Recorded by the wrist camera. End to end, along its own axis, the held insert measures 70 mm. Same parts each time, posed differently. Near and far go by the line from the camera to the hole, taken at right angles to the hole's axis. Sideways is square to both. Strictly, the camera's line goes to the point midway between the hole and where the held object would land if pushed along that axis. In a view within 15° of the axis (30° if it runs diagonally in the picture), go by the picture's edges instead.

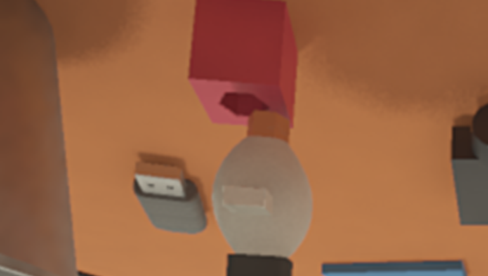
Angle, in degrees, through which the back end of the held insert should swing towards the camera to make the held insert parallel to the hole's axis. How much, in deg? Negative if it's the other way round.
7.5
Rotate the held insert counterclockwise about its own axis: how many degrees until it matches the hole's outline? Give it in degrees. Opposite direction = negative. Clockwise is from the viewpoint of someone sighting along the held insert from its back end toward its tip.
-1.1
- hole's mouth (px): (244, 105)

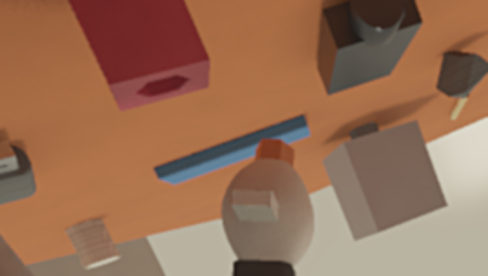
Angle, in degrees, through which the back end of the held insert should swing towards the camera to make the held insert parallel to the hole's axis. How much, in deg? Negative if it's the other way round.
-24.8
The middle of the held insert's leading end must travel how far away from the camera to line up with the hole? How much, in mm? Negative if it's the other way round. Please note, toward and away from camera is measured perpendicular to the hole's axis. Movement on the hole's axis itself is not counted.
-19
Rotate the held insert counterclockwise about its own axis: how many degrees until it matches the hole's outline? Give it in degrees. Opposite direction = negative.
-14.8
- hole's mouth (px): (163, 86)

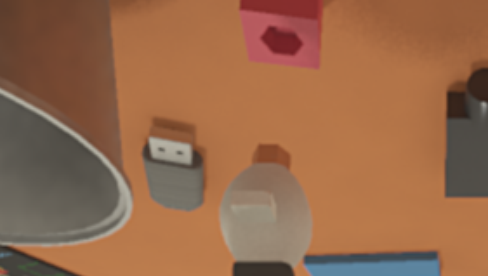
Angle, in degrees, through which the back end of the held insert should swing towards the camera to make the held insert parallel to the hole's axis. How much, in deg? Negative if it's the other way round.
-1.5
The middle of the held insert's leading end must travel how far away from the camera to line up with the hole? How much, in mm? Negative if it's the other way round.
-2
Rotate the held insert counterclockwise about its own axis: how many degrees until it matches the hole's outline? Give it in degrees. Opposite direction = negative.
-6.1
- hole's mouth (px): (281, 41)

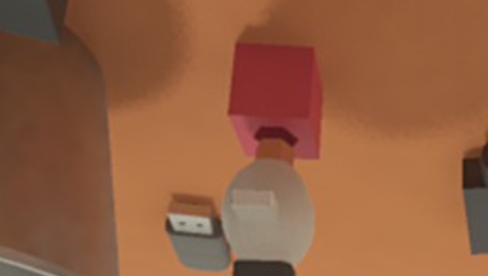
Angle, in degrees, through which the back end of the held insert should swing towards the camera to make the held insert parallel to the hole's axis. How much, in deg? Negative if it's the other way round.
0.0
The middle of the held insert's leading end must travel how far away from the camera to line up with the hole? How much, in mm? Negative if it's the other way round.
0
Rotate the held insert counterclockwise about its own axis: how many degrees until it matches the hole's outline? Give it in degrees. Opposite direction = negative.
0.0
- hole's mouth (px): (276, 138)

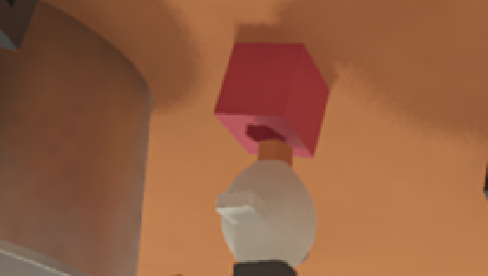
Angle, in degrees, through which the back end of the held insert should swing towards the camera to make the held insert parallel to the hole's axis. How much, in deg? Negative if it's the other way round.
-5.4
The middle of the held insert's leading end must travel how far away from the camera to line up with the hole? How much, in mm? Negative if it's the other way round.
2
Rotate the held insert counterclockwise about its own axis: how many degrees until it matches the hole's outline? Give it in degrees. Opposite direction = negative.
0.1
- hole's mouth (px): (265, 136)

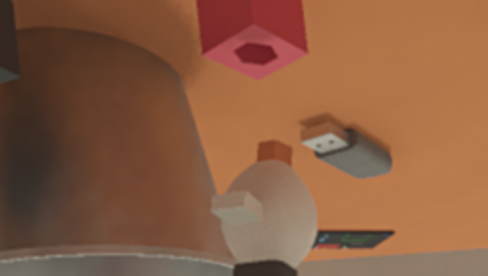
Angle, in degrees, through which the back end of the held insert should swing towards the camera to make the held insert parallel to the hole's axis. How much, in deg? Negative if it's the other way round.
-10.2
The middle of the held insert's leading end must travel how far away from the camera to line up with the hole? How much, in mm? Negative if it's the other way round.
0
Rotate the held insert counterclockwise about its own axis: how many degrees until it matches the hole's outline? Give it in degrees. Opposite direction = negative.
16.8
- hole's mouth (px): (256, 54)

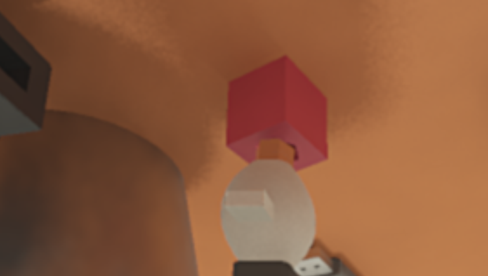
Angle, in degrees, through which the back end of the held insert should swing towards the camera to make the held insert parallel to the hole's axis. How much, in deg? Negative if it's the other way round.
5.4
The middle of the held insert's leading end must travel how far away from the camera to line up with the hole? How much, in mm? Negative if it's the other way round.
5
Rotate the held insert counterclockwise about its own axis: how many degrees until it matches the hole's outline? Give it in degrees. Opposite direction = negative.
22.7
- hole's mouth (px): (278, 152)

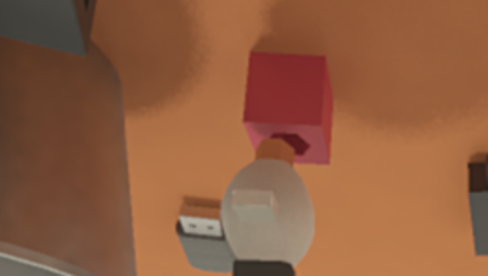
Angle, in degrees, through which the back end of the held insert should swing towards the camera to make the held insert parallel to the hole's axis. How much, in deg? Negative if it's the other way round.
0.0
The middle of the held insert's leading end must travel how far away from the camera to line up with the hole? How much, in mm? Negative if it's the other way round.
3
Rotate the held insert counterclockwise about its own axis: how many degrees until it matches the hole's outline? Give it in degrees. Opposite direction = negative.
0.0
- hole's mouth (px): (288, 144)
